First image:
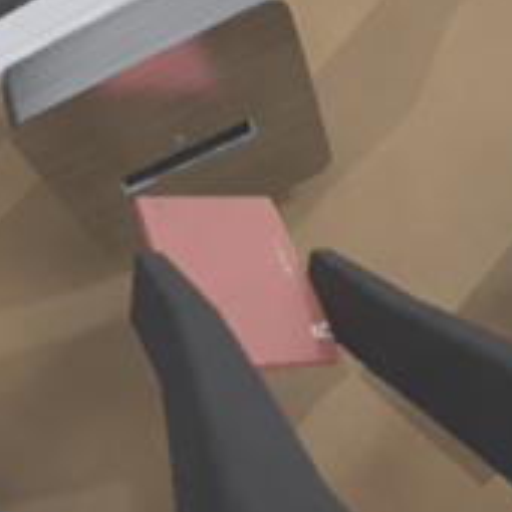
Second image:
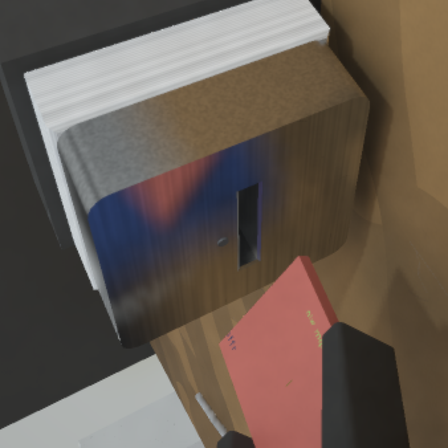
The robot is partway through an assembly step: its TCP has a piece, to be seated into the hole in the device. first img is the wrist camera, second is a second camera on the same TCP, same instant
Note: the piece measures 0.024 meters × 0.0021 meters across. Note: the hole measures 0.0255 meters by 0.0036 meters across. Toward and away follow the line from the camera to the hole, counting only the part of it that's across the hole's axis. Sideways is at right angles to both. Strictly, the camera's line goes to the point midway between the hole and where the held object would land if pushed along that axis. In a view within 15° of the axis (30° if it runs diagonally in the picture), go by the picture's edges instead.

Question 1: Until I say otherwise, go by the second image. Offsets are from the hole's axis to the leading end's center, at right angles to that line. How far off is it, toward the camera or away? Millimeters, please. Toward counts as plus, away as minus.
+1 mm
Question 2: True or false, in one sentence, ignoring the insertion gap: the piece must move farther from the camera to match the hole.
True, it must move farther from the camera.
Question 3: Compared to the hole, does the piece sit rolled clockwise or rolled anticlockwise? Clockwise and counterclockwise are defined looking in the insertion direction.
clockwise
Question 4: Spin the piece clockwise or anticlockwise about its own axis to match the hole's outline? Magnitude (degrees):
anticlockwise, 35.2°
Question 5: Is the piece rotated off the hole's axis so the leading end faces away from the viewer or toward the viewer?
away
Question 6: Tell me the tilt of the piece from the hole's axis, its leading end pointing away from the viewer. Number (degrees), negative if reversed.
+3.5
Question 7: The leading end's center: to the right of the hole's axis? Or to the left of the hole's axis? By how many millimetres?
left, 4 mm
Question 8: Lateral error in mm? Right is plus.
-4 mm
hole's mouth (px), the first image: (187, 156)
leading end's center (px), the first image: (204, 201)
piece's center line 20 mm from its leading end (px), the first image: (242, 297)
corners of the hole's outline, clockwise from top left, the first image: (120, 180), (248, 121), (253, 133), (127, 191)
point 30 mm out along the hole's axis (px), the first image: (240, 300)
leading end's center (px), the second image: (262, 300)
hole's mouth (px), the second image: (249, 229)
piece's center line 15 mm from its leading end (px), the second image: (295, 383)
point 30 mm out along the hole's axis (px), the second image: (334, 379)
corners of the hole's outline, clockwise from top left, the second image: (239, 192), (259, 183), (258, 261), (240, 269)
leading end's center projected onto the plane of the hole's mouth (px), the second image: (228, 238)
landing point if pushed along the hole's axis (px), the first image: (181, 143)
